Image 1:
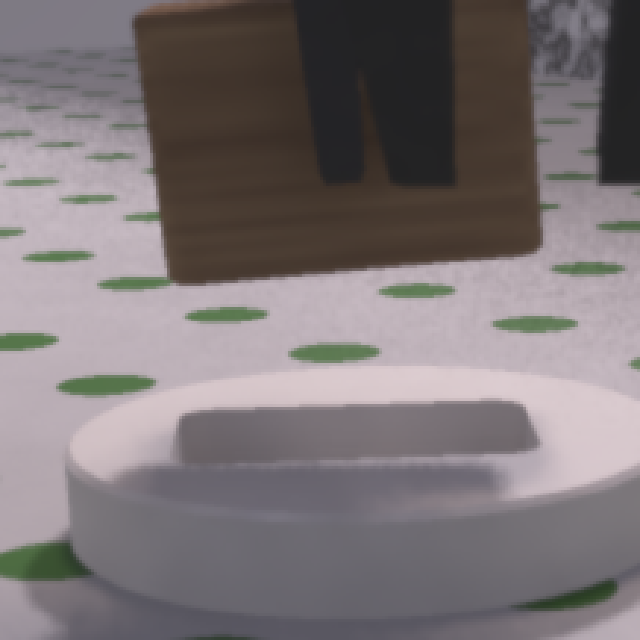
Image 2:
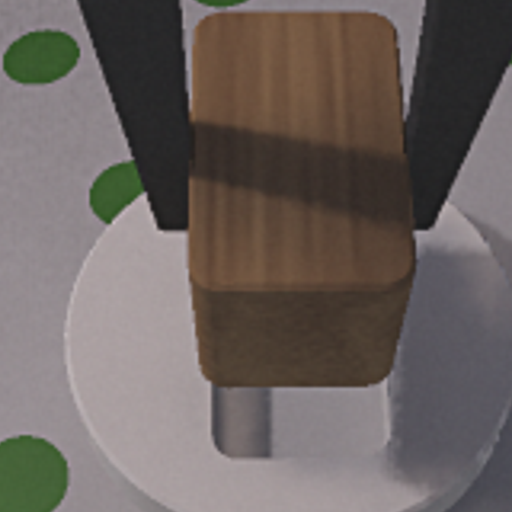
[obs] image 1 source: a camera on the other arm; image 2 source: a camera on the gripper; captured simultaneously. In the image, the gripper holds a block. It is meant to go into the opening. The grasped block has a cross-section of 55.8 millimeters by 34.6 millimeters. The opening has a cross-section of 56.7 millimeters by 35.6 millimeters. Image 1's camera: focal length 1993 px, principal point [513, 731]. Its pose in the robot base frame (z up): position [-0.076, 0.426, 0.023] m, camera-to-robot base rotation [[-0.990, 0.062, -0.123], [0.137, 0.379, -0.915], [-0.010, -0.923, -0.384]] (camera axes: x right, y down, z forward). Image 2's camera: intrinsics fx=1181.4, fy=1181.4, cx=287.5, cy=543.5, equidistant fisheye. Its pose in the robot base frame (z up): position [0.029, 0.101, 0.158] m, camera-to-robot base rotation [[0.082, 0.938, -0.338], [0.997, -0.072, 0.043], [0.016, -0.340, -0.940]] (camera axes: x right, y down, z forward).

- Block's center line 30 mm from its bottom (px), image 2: [297, 162]
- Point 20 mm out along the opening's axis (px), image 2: [298, 280]
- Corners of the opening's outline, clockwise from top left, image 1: [180, 410], [521, 399], [545, 452], [167, 466]
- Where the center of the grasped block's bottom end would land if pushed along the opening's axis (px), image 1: [363, 428]
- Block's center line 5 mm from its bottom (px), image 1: [353, 219]
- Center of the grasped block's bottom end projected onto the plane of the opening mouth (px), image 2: [290, 326]
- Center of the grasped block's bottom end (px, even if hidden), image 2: [293, 252]
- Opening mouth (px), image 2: [296, 332]
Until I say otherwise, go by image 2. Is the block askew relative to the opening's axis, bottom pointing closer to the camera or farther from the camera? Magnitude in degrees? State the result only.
Farther, 4°
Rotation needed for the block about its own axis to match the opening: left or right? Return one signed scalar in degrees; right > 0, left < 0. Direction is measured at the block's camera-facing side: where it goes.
+1
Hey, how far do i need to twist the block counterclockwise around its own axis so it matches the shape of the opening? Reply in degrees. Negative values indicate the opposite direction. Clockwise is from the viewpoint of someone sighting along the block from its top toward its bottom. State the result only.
+1
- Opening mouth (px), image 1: [355, 430]
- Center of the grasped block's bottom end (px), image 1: [356, 252]
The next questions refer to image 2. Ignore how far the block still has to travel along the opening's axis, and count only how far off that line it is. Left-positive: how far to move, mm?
-1.2 mm
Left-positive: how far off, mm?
1.2 mm
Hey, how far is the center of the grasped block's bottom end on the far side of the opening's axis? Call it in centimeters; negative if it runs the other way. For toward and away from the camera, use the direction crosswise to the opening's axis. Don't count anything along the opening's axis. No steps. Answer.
+0.13
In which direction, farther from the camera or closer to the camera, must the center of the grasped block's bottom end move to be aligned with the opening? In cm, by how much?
Closer, 0.13 cm
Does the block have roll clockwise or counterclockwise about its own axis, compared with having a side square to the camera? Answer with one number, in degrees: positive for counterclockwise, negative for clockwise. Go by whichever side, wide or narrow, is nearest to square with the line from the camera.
+4
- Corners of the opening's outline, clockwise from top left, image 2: [208, 223], [371, 219], [393, 455], [212, 460]
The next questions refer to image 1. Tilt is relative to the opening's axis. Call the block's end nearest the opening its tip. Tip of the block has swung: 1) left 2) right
2
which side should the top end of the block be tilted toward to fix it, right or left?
right
